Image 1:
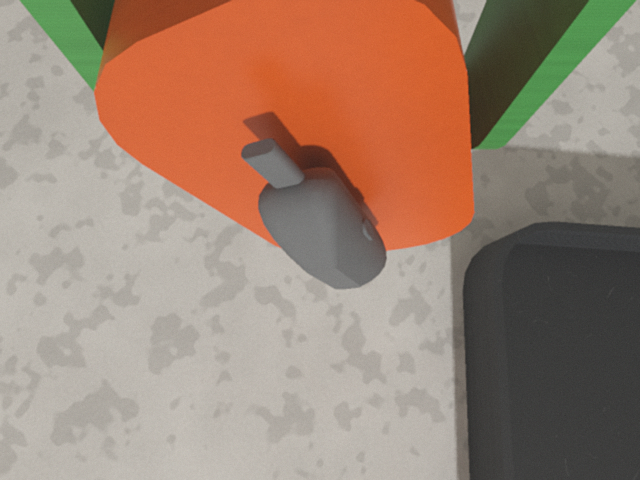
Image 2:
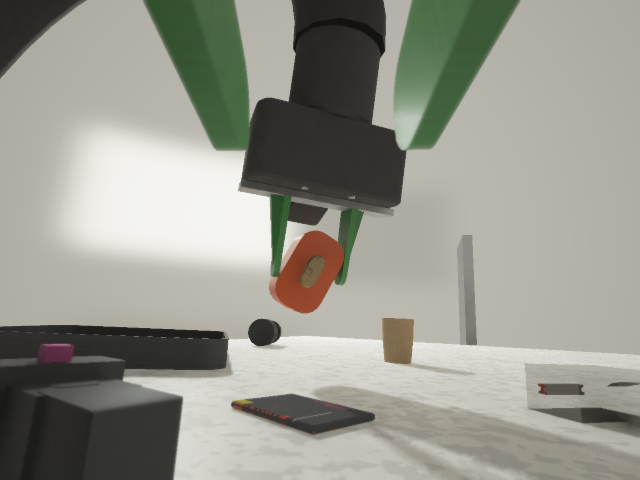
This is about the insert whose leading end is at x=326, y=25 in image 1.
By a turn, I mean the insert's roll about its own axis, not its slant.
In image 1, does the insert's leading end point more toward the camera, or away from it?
Away
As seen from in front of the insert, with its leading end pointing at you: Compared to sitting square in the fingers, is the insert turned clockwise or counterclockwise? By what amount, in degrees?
Clockwise, 23°
